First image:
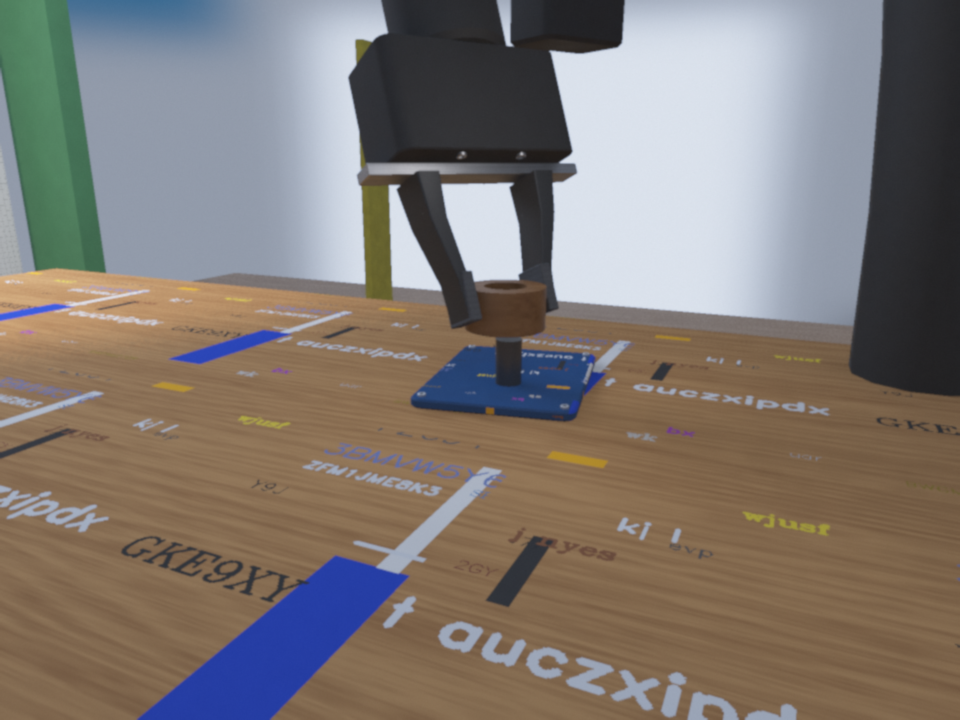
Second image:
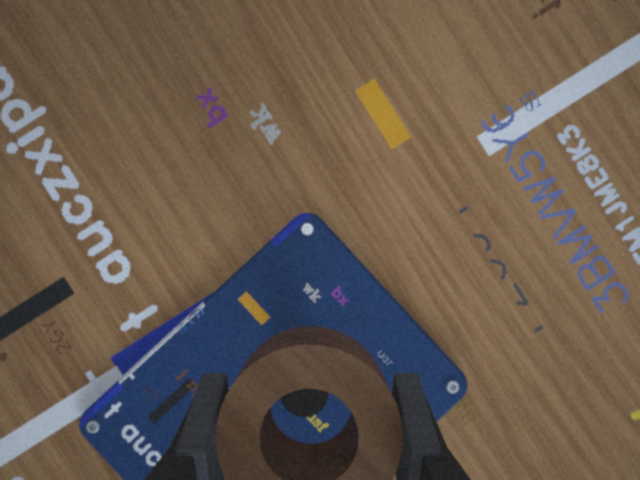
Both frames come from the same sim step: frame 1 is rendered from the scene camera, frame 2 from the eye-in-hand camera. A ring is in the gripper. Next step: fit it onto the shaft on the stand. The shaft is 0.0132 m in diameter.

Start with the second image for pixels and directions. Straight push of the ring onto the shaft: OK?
Yes. It's lined up and straight, so slide it straight on.
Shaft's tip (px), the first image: (508, 338)
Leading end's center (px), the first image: (504, 328)
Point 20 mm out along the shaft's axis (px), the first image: (509, 298)
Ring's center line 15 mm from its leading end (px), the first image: (505, 297)
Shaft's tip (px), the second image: (303, 392)
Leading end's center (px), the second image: (311, 402)
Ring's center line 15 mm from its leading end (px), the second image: (309, 426)
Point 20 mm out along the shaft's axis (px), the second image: (300, 422)
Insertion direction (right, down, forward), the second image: [0.00, -0.01, 1.00]
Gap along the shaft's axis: 5 mm
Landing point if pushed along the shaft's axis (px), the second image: (311, 395)
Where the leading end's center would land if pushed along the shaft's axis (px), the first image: (504, 338)
